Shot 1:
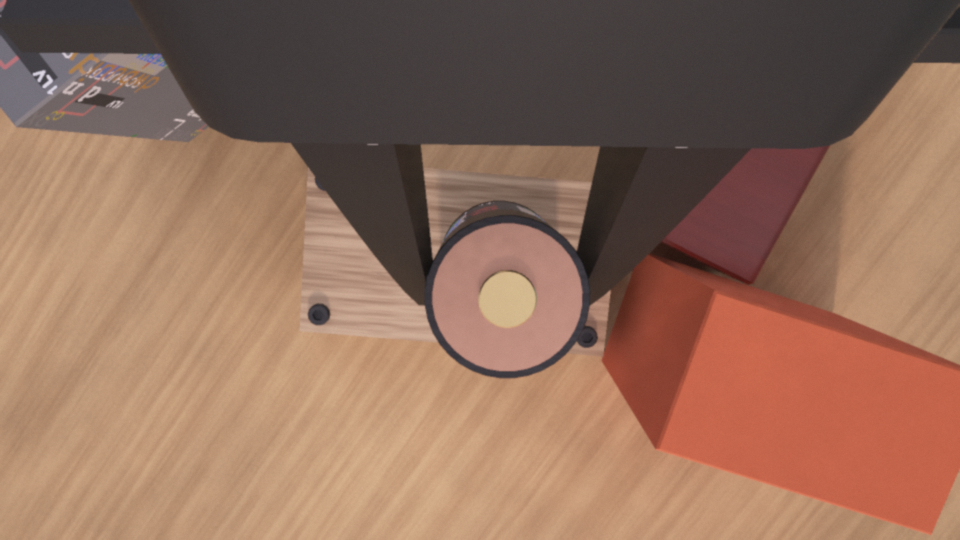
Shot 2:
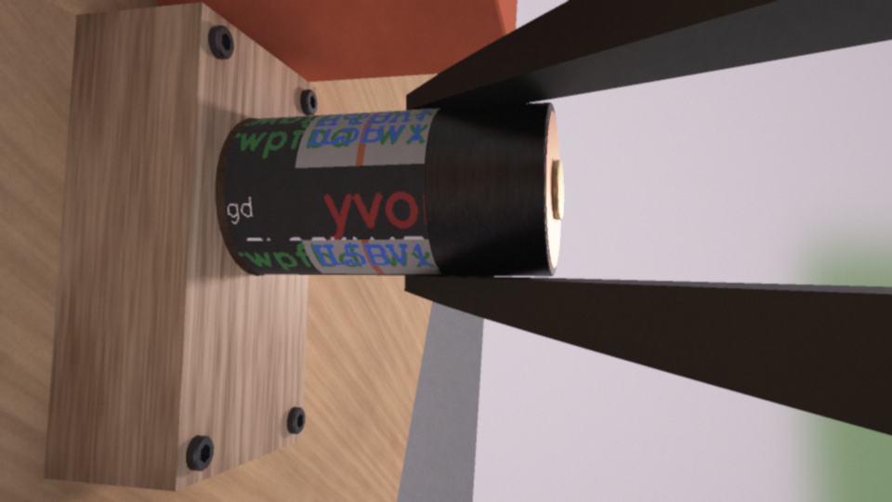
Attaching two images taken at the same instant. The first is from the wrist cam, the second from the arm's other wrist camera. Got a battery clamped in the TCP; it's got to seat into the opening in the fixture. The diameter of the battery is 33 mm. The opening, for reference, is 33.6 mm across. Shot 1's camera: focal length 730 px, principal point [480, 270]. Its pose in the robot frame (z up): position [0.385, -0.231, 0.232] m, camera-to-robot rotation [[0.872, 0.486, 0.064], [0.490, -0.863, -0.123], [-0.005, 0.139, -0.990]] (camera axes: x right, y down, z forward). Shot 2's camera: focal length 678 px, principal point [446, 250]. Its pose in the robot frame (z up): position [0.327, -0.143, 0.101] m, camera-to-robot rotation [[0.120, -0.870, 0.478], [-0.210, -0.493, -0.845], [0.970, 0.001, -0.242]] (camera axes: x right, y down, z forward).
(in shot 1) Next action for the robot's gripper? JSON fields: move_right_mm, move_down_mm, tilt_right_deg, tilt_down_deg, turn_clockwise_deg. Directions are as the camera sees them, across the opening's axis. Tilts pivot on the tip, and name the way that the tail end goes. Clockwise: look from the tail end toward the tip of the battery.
{"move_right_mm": 0.0, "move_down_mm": 0.1, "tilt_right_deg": 0, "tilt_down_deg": 0, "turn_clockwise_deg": 0}
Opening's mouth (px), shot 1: [499, 259]
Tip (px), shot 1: [499, 260]
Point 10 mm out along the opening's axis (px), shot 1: [500, 264]
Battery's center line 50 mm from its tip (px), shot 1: [505, 289]
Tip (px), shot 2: [265, 197]
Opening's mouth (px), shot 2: [259, 197]
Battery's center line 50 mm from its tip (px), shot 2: [497, 191]
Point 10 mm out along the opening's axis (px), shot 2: [302, 196]
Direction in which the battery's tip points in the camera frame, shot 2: [-0.97, 0.00, 0.24]
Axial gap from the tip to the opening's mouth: 1.4 mm
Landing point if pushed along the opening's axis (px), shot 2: [259, 197]
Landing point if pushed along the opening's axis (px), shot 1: [499, 259]
